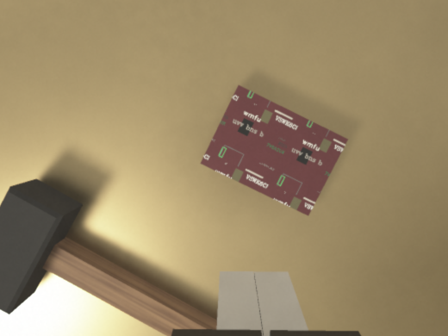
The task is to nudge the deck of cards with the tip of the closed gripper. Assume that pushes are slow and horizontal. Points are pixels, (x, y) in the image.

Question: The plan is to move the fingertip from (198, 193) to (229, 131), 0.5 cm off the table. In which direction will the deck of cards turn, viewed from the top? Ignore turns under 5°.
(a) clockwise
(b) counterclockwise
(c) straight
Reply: a
